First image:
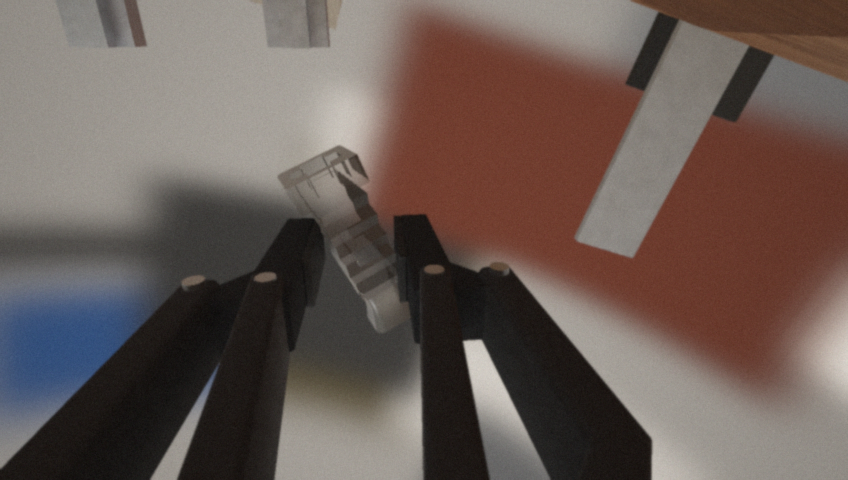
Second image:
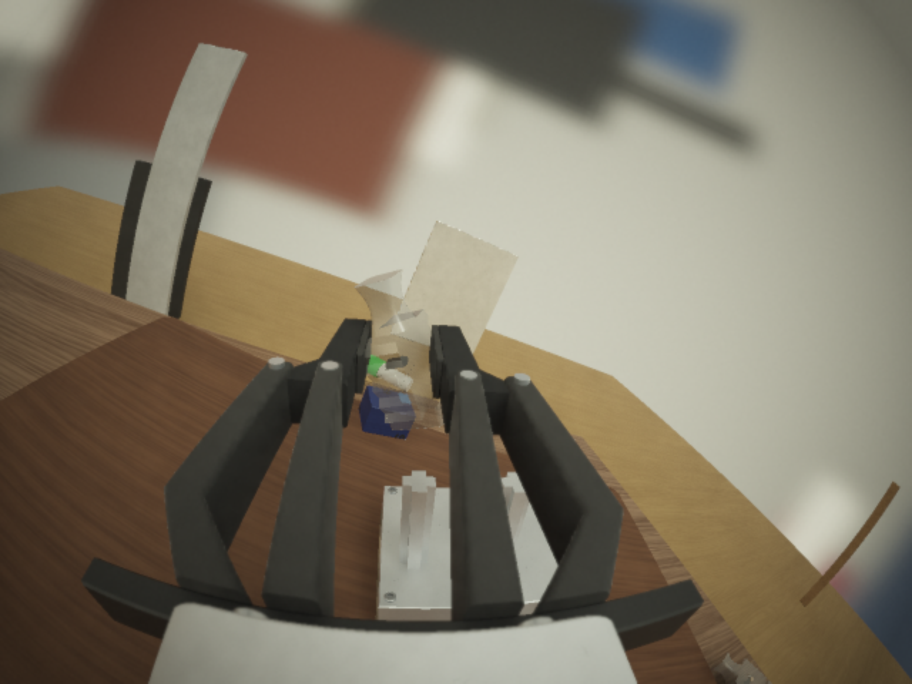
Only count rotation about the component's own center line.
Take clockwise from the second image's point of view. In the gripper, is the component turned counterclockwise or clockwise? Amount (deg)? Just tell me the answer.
Clockwise, 19°
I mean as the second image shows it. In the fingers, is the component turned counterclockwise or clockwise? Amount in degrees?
Clockwise, 19°
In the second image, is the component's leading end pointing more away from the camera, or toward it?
Away
